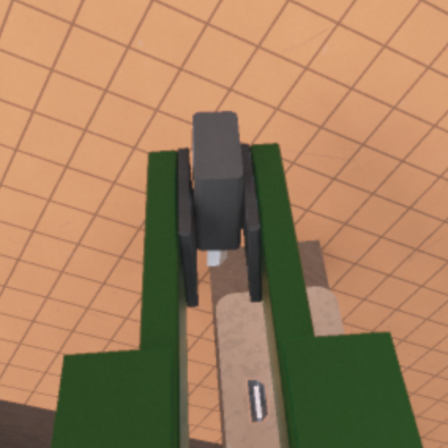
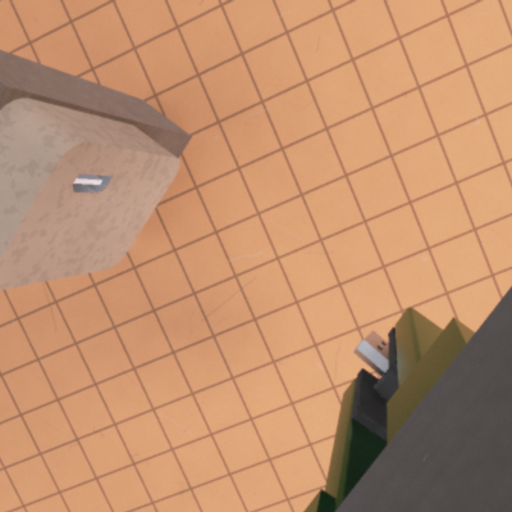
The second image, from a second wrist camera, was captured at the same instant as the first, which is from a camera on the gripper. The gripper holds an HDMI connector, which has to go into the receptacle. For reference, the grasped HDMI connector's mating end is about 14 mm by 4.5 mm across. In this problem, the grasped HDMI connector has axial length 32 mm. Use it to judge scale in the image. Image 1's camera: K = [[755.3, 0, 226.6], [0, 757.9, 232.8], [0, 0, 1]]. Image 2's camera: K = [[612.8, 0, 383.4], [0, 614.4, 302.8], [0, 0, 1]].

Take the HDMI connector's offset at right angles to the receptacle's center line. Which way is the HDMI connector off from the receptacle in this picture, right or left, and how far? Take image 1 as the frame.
Left, 9.1 mm
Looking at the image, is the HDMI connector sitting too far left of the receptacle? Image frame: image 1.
Yes
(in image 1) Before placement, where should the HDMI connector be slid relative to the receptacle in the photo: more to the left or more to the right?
It should be slid more to the right.
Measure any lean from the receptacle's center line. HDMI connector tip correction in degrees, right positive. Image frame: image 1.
3
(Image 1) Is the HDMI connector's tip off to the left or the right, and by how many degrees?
The left, 3°
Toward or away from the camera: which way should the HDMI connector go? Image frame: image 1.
Away from the camera
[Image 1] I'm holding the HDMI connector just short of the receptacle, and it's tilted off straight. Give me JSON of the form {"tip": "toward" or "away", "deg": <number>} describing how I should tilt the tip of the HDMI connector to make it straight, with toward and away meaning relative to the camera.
{"tip": "toward", "deg": 4}
